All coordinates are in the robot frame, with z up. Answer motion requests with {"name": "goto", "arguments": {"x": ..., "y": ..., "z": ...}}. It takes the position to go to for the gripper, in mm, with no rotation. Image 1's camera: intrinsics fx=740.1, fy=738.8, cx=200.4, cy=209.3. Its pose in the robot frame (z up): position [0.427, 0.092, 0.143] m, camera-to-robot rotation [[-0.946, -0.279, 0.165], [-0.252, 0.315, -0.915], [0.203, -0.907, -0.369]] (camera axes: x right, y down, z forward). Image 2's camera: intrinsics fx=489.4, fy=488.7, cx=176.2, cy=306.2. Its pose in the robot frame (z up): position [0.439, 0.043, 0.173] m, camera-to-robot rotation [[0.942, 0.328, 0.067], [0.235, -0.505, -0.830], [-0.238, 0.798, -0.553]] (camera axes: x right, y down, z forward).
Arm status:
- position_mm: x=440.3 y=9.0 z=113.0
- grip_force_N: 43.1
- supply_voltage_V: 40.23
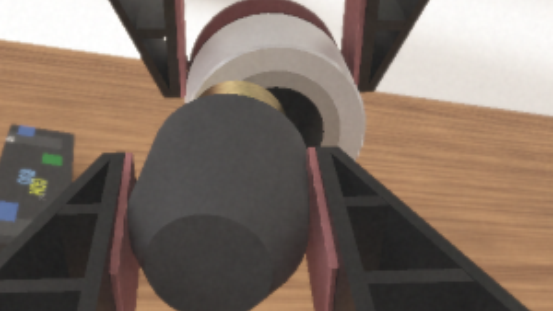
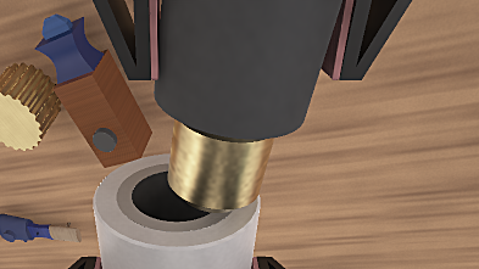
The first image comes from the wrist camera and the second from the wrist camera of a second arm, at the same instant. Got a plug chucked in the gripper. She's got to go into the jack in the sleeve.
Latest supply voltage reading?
40.23 V
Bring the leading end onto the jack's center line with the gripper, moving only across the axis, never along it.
{"name": "goto", "arguments": {"x": 434.8, "y": 7.2, "z": 111.4}}
